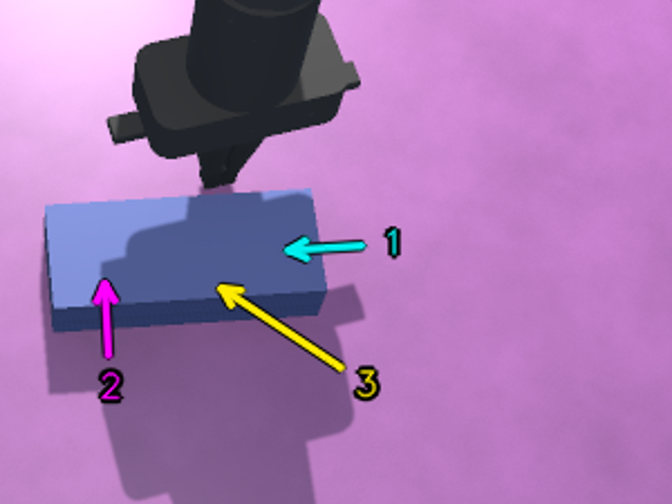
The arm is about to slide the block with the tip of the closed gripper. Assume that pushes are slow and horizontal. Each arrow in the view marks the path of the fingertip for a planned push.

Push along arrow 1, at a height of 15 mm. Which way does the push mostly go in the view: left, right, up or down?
left

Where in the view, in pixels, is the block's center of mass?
(181, 260)

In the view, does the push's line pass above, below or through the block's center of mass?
Through it

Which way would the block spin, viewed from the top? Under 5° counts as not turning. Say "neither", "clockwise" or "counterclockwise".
neither
